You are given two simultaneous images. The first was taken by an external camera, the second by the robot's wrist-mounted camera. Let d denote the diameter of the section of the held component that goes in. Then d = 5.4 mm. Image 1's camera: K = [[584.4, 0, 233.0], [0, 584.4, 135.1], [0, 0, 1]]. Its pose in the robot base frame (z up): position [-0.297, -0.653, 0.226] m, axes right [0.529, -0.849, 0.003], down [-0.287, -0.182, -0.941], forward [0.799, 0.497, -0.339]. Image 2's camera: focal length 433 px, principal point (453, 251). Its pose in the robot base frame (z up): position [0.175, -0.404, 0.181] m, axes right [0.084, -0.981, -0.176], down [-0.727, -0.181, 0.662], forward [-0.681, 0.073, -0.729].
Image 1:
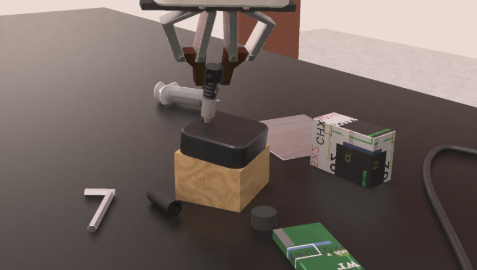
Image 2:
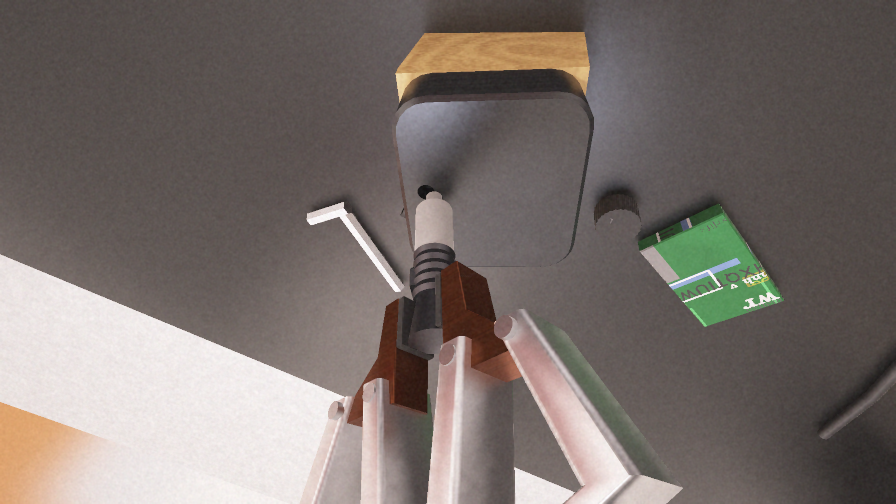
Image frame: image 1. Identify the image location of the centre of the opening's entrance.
(205, 121)

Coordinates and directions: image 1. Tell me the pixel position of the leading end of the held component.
(206, 121)

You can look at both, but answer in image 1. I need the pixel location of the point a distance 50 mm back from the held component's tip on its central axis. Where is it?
(212, 68)

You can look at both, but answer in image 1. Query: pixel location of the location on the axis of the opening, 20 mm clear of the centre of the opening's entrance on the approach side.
(207, 98)

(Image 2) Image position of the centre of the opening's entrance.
(426, 192)

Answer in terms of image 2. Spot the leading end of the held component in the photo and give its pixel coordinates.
(434, 197)

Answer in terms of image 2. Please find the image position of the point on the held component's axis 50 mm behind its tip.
(434, 334)

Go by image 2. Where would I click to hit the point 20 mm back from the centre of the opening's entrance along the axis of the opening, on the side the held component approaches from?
(418, 231)

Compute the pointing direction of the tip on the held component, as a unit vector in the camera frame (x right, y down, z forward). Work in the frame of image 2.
[-0.03, -0.77, 0.64]

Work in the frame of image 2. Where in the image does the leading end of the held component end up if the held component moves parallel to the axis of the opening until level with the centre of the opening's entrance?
(434, 196)

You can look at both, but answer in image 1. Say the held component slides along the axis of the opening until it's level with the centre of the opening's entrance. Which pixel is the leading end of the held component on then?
(206, 122)

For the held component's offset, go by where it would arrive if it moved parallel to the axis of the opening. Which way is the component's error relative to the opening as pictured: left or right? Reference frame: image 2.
Right

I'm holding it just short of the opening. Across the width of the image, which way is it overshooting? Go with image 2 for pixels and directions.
To the right.

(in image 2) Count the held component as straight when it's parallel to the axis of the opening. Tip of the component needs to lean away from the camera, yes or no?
Yes

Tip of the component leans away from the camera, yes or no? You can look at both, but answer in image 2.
No

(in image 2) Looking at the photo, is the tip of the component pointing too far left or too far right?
It's pointing too far left.

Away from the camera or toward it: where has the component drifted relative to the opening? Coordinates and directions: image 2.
Away from it

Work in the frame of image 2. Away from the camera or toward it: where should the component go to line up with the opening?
Toward it

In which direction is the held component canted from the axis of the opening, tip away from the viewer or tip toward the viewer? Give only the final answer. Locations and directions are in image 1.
away
